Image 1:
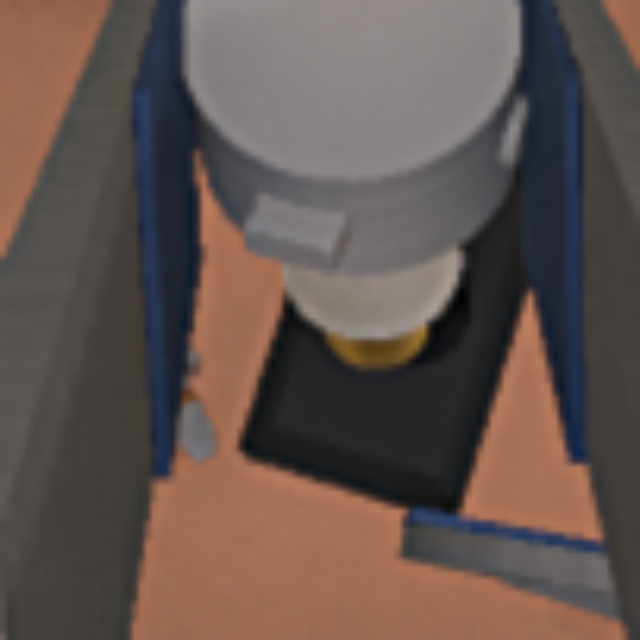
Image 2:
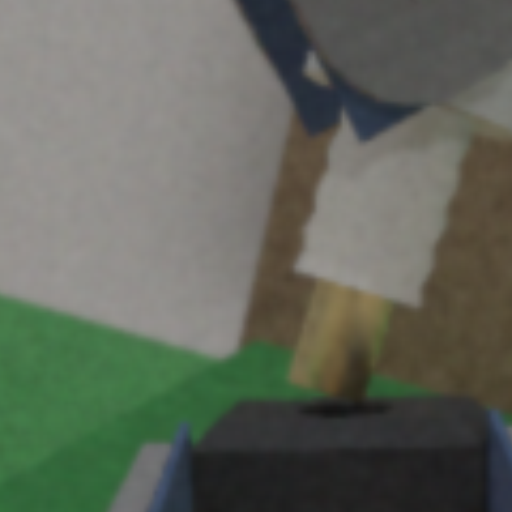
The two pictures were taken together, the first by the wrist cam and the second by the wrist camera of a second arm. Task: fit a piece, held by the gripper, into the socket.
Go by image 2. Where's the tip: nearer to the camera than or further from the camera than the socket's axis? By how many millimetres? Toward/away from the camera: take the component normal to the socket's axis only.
Further, 2.1 mm
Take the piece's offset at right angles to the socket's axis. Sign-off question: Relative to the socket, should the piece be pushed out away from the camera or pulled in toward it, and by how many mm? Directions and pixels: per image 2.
In toward the camera, 2.1 mm
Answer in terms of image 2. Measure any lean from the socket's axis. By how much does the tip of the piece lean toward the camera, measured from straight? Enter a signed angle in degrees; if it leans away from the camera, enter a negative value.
5.5°
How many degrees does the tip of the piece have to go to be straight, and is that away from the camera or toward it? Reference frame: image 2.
5.5°, away from the camera
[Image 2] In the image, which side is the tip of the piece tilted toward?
Left
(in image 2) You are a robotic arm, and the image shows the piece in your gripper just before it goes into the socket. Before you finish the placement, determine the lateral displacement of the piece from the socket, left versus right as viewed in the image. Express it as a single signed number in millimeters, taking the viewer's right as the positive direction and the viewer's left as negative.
-1.9 mm
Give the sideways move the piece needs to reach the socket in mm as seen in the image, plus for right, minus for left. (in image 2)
+1.9 mm
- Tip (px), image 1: [376, 324]
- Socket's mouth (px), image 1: [409, 306]
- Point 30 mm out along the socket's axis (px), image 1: [412, 249]
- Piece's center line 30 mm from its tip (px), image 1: [358, 114]
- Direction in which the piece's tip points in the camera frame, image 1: [0.05, 0.48, 0.88]
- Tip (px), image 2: [325, 391]
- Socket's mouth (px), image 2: [346, 408]
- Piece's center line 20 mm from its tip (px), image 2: [387, 185]
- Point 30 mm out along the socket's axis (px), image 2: [333, 77]
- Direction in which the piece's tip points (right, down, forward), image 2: [-0.29, 0.94, 0.16]
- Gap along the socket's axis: 1.4 mm
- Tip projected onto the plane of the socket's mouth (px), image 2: [326, 406]
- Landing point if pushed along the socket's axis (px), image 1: [377, 326]
